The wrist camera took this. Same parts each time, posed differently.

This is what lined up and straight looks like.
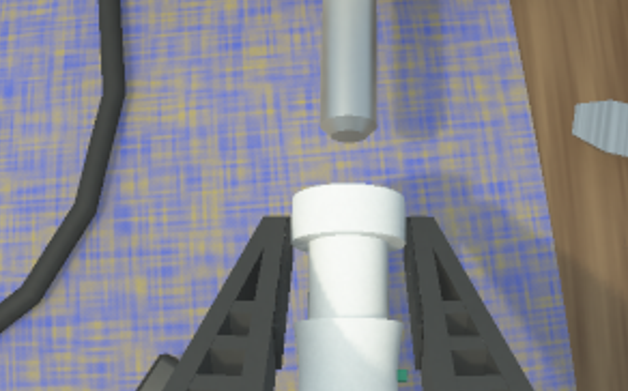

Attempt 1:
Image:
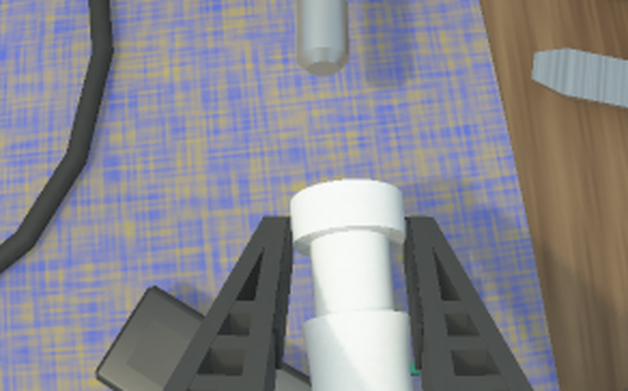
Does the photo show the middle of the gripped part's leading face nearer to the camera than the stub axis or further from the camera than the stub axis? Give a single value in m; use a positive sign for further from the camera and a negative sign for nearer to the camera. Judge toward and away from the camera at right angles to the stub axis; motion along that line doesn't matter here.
-0.0060
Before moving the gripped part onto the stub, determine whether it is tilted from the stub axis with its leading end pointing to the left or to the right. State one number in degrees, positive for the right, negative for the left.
-3
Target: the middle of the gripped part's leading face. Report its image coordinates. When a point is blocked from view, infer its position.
[346, 199]
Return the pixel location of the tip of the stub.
[323, 68]
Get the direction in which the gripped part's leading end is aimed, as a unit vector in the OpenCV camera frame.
[-0.09, -0.89, 0.44]
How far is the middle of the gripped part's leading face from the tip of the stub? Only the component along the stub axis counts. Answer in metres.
0.0283 m

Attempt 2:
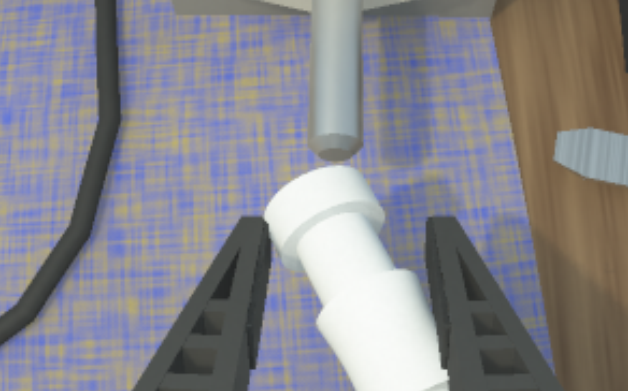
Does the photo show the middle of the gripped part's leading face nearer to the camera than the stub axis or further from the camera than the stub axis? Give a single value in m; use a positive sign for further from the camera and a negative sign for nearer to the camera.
-0.0039
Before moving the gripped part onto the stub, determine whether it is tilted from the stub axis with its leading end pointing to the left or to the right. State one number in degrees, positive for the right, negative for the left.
-24
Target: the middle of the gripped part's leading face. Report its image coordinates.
[314, 202]
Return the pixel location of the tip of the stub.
[335, 155]
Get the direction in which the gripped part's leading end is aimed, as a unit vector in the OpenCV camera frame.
[-0.43, -0.69, 0.58]
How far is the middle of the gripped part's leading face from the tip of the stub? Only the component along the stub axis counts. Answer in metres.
0.0107 m
